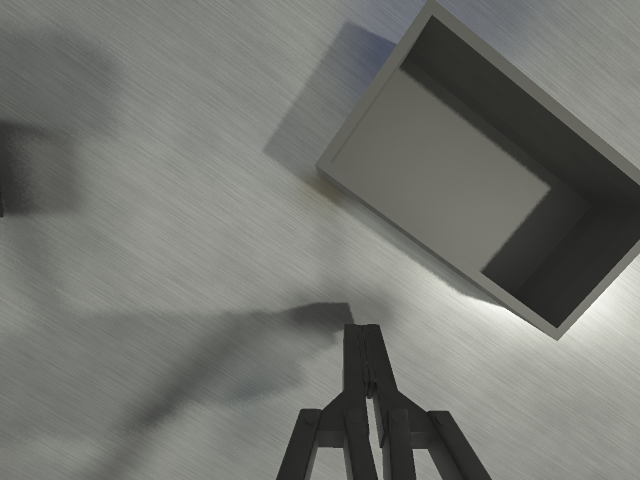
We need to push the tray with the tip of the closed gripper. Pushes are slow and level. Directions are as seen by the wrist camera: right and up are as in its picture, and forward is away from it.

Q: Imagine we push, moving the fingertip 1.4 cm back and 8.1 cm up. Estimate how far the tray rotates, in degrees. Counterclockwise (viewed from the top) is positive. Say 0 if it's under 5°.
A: -20

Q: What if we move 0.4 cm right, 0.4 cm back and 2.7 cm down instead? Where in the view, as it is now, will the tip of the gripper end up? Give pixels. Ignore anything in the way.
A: (370, 394)

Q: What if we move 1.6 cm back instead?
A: (366, 345)

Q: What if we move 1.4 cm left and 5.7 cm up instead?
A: (331, 216)

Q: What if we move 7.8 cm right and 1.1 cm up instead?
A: (522, 311)
